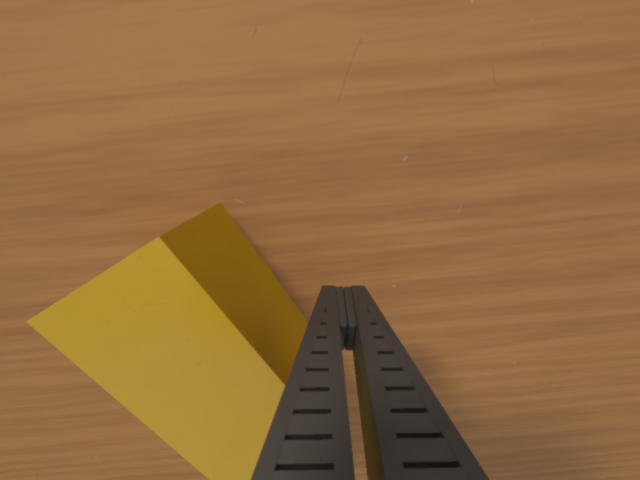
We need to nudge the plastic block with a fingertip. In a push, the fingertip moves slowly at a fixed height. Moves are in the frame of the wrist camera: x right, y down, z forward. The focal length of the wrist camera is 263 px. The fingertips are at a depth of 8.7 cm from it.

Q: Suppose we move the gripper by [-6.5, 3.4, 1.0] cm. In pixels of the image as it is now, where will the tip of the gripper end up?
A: [162, 385]

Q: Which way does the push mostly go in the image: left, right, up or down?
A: left

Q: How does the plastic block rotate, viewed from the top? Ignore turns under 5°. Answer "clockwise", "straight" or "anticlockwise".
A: anticlockwise
